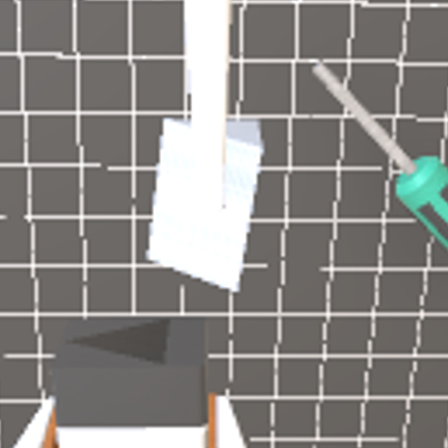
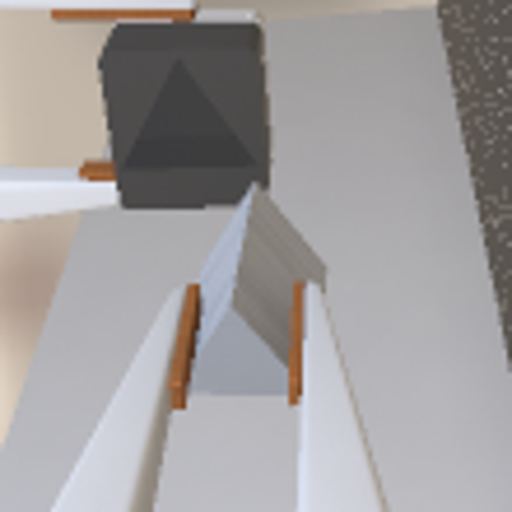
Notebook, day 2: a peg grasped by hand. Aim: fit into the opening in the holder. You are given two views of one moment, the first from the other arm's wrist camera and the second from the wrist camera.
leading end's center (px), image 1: [206, 266]
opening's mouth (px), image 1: [133, 340]
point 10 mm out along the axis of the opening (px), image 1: [131, 302]
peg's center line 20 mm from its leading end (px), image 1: [218, 192]
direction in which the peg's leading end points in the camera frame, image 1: [-0.15, 0.87, 0.47]
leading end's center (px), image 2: [261, 239]
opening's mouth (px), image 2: [185, 132]
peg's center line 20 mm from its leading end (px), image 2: [249, 306]
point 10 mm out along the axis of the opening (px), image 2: [180, 153]
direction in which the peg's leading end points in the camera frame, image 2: [0.04, -0.64, 0.77]
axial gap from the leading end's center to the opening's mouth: 13.8 mm
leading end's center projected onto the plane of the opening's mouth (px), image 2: [265, 206]
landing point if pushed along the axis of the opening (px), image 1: [207, 316]

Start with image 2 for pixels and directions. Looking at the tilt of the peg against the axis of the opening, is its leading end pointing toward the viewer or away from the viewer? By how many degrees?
toward, 10.0 degrees

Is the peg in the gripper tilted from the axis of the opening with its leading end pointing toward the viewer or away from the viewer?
toward

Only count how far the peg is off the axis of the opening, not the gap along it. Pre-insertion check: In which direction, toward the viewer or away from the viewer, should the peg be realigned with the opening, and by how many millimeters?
Toward the viewer, 14.2 mm

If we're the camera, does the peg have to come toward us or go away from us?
toward us

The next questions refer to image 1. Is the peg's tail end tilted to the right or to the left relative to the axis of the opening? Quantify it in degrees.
right, 9.0 degrees

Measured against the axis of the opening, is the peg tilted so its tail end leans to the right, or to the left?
right
